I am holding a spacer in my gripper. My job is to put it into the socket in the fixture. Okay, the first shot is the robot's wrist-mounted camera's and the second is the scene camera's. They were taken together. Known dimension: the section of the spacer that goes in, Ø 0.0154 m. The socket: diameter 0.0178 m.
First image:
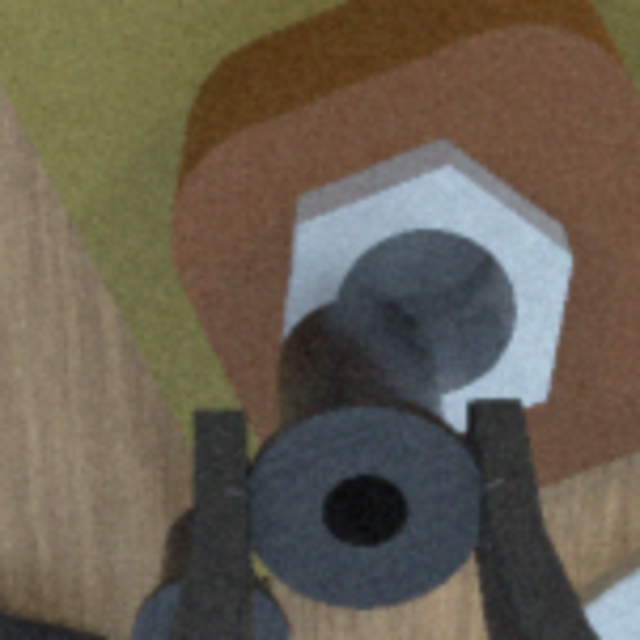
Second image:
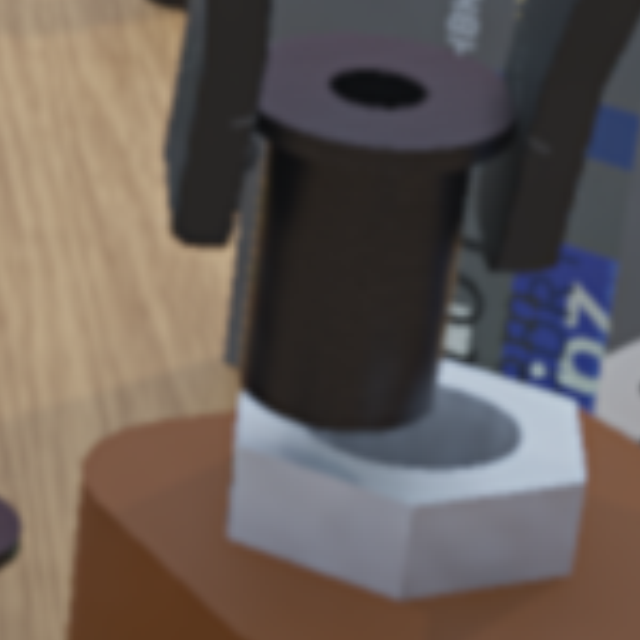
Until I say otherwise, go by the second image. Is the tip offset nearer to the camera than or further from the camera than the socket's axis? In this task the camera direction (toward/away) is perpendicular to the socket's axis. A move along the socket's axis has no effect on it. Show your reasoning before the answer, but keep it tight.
The second image: tip at [337, 384], socket at [409, 422]
The first image: tip at [358, 368], socket at [426, 314]
Let g be the gap along the axis, d the offset away from the second image's camera, and s the offset to the right in the second image
s ≈ -5.9 mm
In the second image it looks 2.2 mm out along the axis: 0.92 g + 0.4 d = 2.2
In the first image it looks 4.2 mm out along the axis: 0.39 g - 0.87 d + 0.3 s = 4.2
Solving: g = 4.5 mm, d = -4.8 mm
Final answer: Nearer
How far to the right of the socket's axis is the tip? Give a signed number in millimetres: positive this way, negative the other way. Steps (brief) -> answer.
Tip at [337, 384], socket at [409, 422]
Gap along the axis ≈ 4.5 mm
Pushed straight in, it lands at [330, 437]
Its miss has a component of 76.7 px to the left
Scale that way ≈ 12.92 px/mm
Offset = 76.7 / 12.92 = 5.9 mm
Final answer: -5.9
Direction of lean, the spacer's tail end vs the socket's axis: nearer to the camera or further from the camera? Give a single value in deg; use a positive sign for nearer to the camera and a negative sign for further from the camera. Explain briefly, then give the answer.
If it were straight, the spacer would be seen about 67° from end-on
It's seen about 62° from end-on
Its tail end leans 67 - 62 = 5° nearer to the camera, so its tip points further from the camera
Final answer: 5
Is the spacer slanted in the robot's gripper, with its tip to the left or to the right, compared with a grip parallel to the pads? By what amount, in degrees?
2° right
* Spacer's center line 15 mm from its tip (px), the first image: [362, 451]
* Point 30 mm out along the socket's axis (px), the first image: [446, 454]
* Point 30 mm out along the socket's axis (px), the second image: [458, 58]
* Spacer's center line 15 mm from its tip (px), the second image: [361, 209]
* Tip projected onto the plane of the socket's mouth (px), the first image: [357, 349]
